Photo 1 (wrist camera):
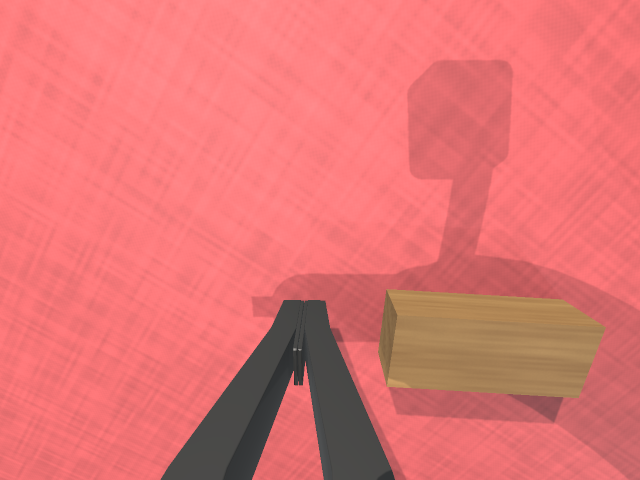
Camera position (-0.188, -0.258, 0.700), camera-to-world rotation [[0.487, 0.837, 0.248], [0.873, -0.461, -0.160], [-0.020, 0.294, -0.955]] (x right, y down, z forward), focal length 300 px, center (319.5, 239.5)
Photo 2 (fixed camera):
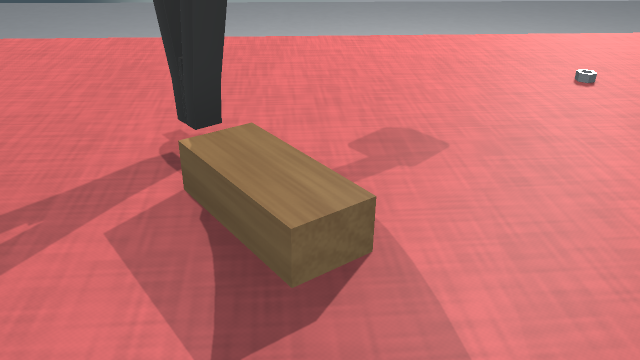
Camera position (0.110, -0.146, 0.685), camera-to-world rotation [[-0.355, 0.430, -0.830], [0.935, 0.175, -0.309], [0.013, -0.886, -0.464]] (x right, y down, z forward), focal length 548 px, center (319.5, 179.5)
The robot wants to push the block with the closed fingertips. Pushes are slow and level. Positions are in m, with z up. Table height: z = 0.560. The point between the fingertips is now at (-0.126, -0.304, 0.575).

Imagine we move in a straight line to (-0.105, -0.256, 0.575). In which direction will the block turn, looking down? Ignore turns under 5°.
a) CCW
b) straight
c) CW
c

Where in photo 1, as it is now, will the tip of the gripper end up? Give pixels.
(414, 306)

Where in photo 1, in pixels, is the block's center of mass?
(478, 341)

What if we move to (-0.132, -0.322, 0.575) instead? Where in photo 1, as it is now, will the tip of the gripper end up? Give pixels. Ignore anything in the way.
(266, 321)

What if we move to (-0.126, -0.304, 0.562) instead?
(306, 302)

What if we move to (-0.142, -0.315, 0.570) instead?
(268, 293)

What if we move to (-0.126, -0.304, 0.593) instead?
(301, 339)
